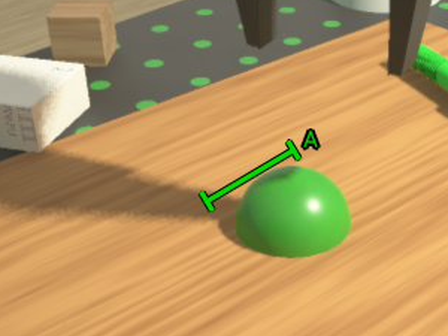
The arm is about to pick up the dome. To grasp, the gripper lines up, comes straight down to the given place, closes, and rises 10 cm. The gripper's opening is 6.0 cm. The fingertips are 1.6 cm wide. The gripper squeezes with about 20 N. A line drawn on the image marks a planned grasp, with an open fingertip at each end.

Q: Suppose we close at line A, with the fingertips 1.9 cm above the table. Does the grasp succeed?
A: No.
